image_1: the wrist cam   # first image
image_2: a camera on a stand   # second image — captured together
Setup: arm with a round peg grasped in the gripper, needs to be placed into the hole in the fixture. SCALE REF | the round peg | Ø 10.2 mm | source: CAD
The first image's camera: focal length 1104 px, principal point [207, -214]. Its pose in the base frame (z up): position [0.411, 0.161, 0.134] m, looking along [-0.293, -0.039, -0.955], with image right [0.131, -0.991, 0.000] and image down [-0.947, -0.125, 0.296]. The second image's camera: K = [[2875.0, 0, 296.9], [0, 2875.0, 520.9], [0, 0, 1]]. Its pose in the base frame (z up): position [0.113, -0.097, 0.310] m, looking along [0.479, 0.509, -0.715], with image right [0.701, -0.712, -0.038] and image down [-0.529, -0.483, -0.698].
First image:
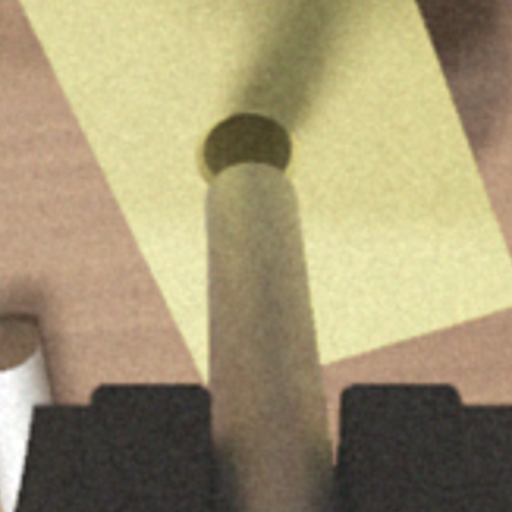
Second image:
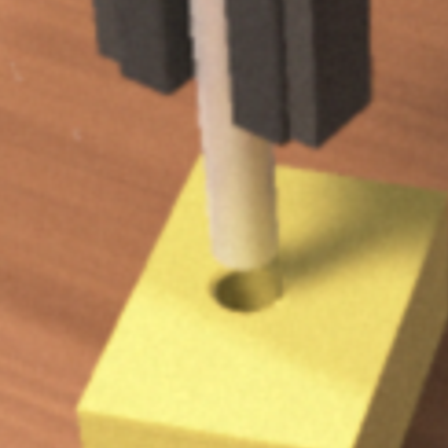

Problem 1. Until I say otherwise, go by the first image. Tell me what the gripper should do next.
It's lined up and straight, so guide it straight in.
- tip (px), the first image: [251, 201]
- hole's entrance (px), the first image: [247, 156]
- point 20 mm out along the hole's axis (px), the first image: [255, 281]
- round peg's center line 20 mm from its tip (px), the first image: [262, 349]
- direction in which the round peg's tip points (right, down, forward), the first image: [-0.02, -0.32, 0.95]
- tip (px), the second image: [245, 246]
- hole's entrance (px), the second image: [248, 286]
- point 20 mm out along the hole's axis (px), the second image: [241, 182]
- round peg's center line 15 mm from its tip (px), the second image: [239, 168]
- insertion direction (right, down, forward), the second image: [0.04, 0.70, 0.72]
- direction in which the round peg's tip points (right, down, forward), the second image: [0.04, 0.68, 0.74]
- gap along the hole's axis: 8.0 mm
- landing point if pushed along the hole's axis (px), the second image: [248, 286]
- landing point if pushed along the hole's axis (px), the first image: [248, 156]
